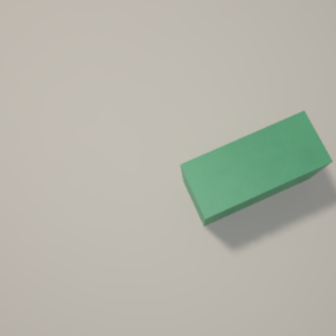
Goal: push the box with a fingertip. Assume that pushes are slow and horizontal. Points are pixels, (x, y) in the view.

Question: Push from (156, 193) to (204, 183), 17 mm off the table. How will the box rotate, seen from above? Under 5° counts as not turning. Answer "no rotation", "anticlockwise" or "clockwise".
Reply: no rotation

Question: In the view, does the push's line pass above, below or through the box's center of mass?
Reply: Through it

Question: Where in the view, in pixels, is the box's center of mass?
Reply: (250, 172)

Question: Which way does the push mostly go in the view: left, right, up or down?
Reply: right
